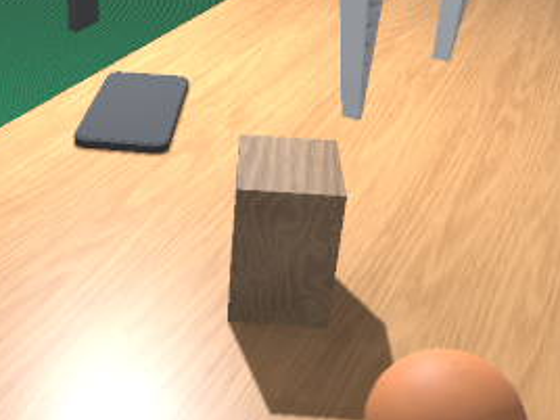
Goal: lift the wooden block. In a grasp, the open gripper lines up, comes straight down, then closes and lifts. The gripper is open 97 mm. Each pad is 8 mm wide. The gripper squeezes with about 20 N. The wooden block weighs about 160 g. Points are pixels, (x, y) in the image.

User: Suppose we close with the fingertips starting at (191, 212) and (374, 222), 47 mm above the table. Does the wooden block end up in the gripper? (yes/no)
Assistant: yes
